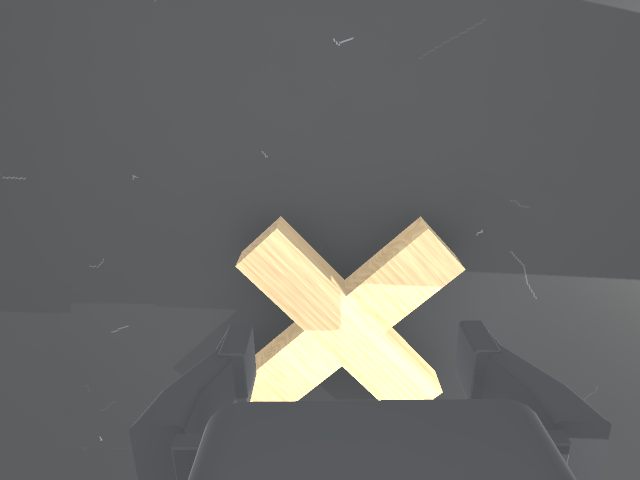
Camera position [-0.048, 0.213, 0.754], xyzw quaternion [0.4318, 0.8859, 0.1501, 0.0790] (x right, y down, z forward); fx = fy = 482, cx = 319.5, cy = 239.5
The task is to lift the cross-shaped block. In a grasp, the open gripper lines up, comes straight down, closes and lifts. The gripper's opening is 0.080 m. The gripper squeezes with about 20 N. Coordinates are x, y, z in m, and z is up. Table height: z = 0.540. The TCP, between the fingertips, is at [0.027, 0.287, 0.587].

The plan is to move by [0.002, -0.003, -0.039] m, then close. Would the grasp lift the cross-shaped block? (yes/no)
no

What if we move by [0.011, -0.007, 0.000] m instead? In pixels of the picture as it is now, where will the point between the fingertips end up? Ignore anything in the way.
[323, 357]
